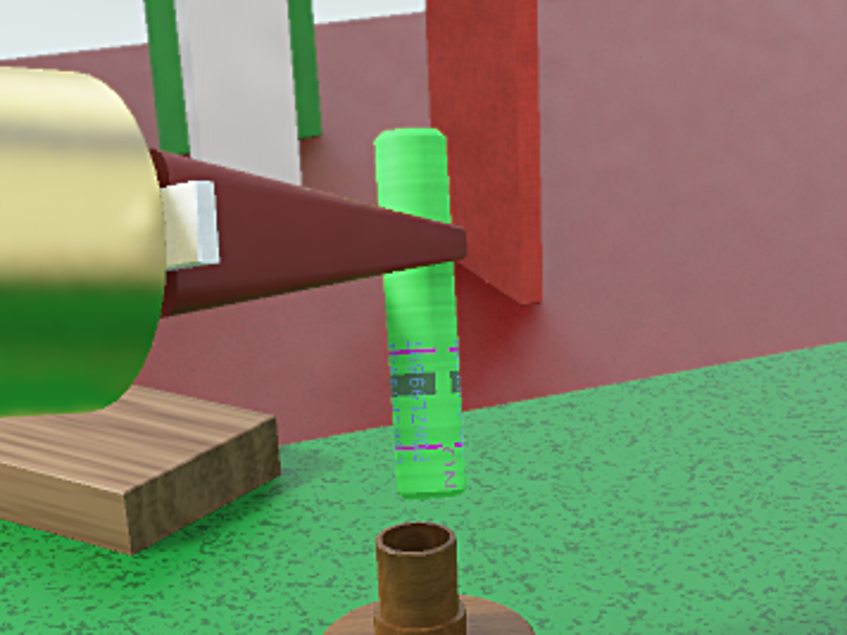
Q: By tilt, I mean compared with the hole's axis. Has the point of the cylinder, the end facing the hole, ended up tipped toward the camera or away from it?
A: Toward the camera
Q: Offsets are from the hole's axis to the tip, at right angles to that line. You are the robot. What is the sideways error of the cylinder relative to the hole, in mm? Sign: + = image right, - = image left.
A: +5.7 mm
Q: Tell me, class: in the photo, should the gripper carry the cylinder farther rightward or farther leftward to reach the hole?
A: It should carry it farther leftward.
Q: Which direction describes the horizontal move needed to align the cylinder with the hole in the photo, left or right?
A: Left
